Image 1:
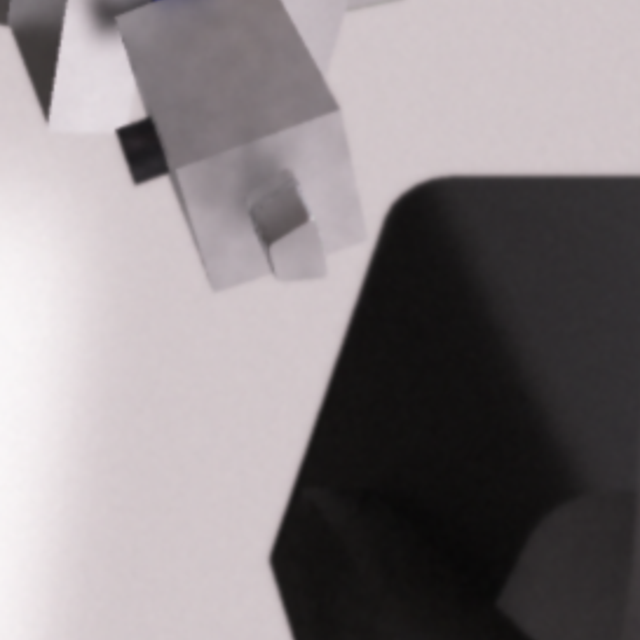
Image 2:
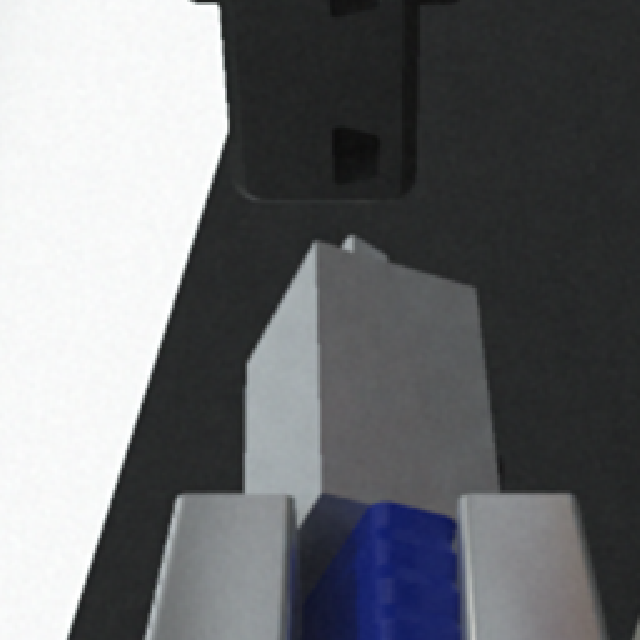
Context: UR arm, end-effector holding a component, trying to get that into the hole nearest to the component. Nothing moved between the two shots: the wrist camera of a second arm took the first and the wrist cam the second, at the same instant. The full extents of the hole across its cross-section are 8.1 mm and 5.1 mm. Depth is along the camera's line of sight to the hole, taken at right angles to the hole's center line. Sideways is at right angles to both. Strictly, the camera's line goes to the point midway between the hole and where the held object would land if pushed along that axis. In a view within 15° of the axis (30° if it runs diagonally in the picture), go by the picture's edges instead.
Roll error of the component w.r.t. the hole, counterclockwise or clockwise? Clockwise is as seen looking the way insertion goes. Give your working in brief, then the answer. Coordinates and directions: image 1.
Across its tip, its midline runs from [271, 265] to [323, 247]
Matched to the hole, that would run from [272, 257] to [323, 255]
So it's rolled about 24° clockwise
Answer: clockwise

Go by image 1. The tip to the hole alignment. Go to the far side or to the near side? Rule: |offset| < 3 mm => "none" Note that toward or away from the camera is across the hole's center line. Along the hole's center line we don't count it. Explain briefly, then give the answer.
Image 1: tip at [297, 256], hole at [353, 504]
Image 2: tip at [356, 268], hole at [357, 155]
Let g be the gap along the axis, d the offset away from image 1's camera, and s the offset to the right in image 1
s ≈ 3.0 mm
In image 1 it looks 22.8 mm out along the axis: 0.77 g - 0.64 d + 0.01 s = 22.8
In image 2 it looks 10.4 mm out along the axis: 0.63 g + 0.69 d - 0.35 s = 10.4
Solving: g = 24.7 mm, d = -5.9 mm
Answer: far side

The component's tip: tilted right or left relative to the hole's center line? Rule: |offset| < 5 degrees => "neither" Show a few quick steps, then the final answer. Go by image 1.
Tip at [297, 256]
30 mm back along its center line: [215, 79]
If it were straight, that would be at [227, 78]
The difference has a component of 11.1 px left
At about 10.16 px/mm, that's 11.1 / 10.16 = 1.1 mm
Its back end leans asin(1.1 / 30) = 2° that way, so its tip points right
Answer: neither
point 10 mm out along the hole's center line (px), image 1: [322, 421]
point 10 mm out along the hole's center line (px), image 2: [356, 218]
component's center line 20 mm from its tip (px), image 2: [364, 429]
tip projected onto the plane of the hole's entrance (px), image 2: [358, 105]
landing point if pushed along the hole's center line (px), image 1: [372, 446]
